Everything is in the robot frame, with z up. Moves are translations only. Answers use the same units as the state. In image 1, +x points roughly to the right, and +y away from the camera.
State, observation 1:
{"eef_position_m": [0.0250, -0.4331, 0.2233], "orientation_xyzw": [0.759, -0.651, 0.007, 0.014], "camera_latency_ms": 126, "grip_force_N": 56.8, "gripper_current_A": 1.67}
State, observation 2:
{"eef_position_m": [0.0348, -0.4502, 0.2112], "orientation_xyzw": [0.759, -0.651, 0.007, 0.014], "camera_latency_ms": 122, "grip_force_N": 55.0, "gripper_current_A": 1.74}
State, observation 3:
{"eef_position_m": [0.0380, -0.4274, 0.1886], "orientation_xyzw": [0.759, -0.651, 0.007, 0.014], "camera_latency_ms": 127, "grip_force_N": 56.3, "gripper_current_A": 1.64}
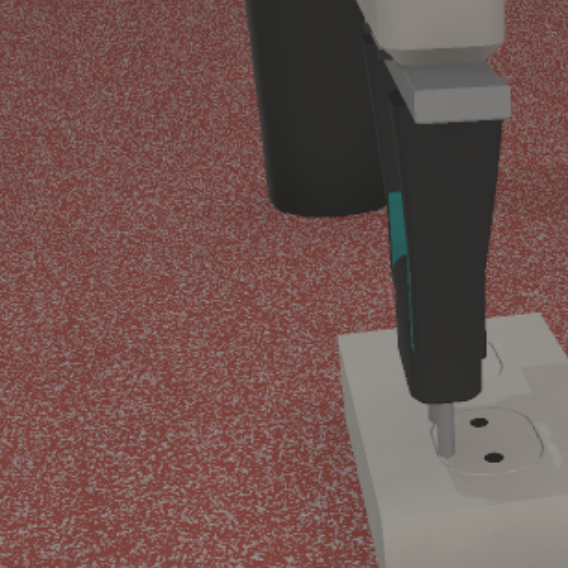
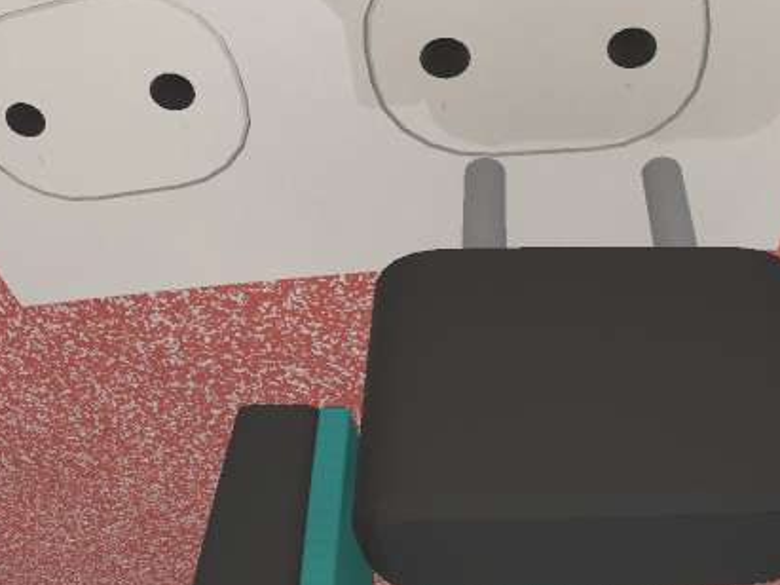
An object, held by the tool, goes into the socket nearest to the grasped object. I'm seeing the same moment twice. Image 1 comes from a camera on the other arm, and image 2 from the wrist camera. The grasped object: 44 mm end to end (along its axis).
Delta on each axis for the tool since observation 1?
[0.0130, 0.0057, -0.0347]
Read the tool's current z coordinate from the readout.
0.1886 m
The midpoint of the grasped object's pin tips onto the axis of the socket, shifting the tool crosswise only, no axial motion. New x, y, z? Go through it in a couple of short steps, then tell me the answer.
Now at [0.0380, -0.4274, 0.1886]
Move by [0.0116, 0.0054, 0.0000]
x: 0.0380 + 0.0116 = 0.0496
y: -0.4274 + 0.0054 = -0.4220
z: 0.1886 + 0.0000 = 0.1886
Answer: [0.0496, -0.4220, 0.1886]
